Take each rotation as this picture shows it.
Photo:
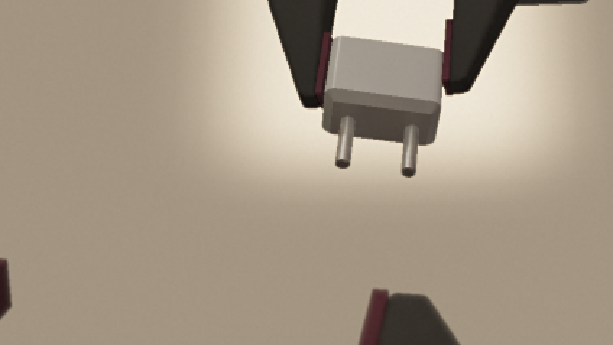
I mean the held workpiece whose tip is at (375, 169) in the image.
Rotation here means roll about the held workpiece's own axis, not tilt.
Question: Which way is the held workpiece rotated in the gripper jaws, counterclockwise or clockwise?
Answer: Clockwise
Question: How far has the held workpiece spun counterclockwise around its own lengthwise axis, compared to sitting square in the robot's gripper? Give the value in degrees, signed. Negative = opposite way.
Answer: -19
